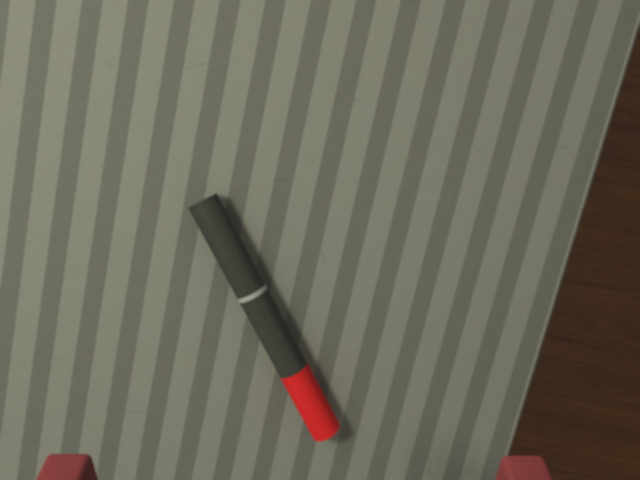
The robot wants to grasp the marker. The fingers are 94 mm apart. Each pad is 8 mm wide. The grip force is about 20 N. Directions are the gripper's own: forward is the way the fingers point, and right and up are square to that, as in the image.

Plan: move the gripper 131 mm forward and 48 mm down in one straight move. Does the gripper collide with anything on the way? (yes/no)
no
